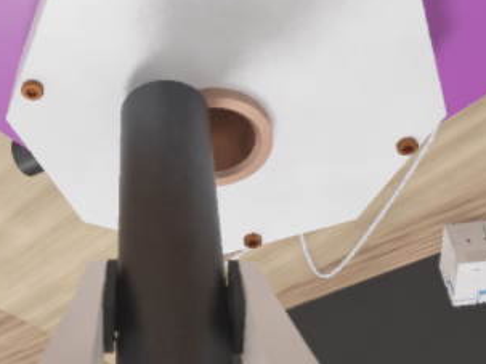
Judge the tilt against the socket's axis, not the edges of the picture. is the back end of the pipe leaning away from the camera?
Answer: yes
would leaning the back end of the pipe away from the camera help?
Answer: no
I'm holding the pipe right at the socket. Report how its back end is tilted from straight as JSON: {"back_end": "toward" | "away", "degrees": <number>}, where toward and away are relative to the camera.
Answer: {"back_end": "away", "degrees": 3}
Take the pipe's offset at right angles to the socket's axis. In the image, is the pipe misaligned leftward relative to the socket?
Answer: Yes
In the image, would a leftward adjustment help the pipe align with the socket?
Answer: No
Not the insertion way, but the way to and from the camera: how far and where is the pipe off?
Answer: 13.4 mm too close to the camera
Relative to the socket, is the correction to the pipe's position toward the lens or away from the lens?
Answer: Away from the lens
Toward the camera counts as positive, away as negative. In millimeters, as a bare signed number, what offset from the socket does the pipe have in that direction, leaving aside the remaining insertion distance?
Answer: 13.4
